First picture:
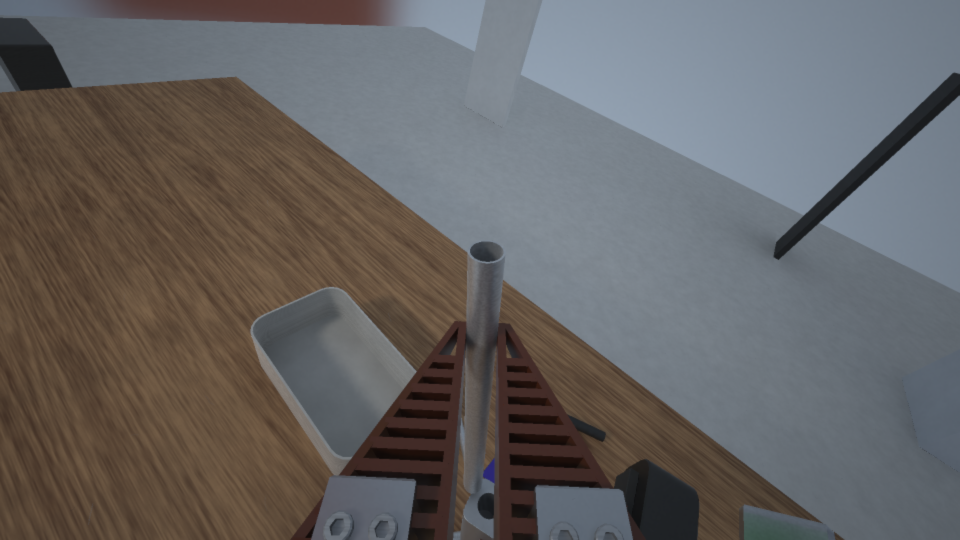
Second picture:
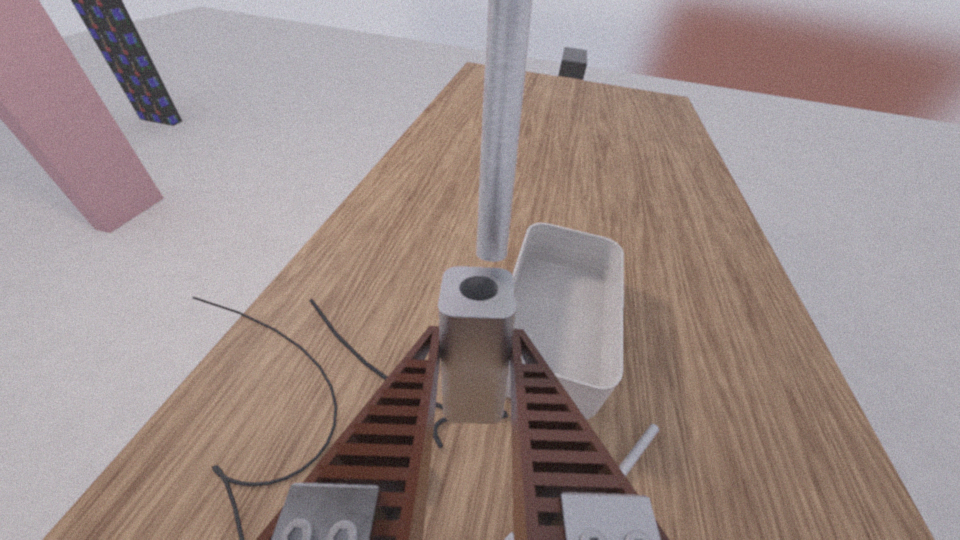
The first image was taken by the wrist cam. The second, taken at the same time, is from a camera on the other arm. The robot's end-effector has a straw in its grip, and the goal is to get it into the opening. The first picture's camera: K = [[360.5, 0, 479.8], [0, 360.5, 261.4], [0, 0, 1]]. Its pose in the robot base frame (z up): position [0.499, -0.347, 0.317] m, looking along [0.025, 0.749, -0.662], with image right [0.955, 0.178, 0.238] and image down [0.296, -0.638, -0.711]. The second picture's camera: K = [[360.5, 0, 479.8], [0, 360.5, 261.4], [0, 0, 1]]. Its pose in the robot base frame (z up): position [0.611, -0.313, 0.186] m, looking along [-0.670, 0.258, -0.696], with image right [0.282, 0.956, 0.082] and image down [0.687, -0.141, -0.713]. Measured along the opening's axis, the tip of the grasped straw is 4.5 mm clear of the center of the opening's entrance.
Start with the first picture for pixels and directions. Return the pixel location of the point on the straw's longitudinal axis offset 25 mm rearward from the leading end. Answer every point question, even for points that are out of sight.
(474,463)
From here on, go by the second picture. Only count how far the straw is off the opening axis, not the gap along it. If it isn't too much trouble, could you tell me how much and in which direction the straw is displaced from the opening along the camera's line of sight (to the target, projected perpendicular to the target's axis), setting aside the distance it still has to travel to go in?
11.8 mm away from the camera
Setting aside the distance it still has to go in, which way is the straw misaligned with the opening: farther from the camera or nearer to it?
Farther
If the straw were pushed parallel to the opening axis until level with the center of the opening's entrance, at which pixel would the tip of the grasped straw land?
(490,265)
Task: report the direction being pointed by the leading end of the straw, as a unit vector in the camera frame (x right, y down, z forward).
[-0.05, 0.85, 0.53]
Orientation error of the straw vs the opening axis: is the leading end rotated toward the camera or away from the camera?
toward
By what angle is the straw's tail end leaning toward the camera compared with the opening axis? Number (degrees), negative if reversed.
-3
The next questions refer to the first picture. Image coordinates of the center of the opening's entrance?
(488,505)
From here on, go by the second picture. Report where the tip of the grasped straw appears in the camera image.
(491,253)
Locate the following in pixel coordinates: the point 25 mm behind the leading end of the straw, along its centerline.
(497,175)
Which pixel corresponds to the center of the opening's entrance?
(478,287)
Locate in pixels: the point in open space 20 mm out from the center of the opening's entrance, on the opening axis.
(481,228)
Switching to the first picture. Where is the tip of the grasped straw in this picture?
(472,483)
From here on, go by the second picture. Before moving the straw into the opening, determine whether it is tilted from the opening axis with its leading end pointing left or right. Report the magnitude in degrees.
left, 1°
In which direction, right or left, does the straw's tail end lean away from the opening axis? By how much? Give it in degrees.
right, 1°
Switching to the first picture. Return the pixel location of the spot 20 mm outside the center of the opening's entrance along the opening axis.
(492,492)
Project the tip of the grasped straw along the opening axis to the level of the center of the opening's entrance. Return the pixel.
(472,486)
